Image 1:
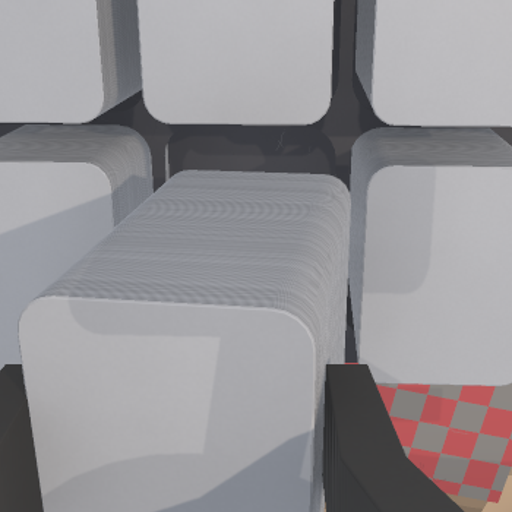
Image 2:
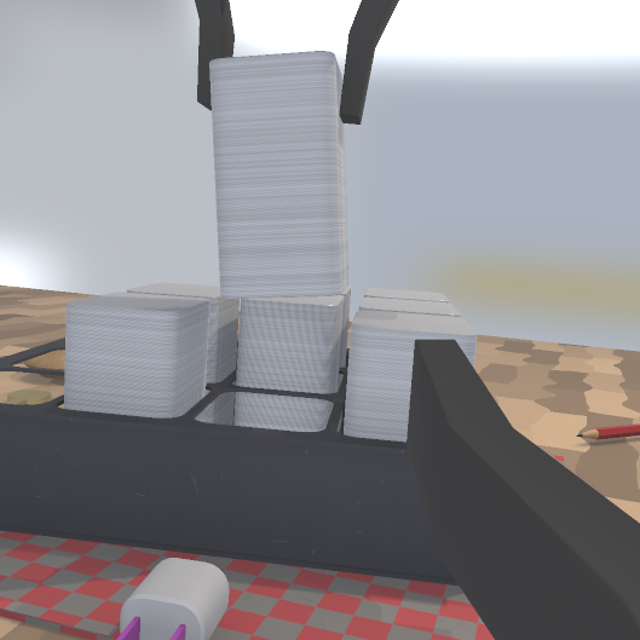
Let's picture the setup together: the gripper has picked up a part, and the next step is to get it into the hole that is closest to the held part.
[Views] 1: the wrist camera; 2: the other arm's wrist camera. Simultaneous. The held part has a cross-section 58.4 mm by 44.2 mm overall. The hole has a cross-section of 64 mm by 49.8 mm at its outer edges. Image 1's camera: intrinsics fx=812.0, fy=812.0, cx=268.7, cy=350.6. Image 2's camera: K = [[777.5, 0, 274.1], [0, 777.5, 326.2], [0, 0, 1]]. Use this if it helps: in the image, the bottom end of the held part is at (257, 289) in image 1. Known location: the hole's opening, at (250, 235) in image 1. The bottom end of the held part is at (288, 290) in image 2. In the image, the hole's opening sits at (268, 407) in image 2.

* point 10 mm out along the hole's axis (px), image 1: (247, 245)
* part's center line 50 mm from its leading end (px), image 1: (215, 381)
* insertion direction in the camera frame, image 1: [0.05, -0.41, 0.91]
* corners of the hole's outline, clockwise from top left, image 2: (187, 421), (224, 386), (336, 396), (323, 434)
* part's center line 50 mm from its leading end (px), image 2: (284, 160)
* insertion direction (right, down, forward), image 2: [-0.06, 0.99, 0.13]
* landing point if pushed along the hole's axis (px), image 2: (281, 409)
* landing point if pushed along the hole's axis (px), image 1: (267, 235)

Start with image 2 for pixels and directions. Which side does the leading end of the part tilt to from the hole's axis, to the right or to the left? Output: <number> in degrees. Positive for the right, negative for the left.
+6

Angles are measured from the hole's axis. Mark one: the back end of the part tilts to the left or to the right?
left

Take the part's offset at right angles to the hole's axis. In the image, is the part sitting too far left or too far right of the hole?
Right

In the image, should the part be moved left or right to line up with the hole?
Left

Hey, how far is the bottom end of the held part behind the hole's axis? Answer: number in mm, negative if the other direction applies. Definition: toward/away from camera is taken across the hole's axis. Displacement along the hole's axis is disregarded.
-0.6

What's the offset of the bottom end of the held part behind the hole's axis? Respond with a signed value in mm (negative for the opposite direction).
-0.6

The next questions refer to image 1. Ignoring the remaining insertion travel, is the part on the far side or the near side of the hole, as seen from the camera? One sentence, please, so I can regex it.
It is on the near side.
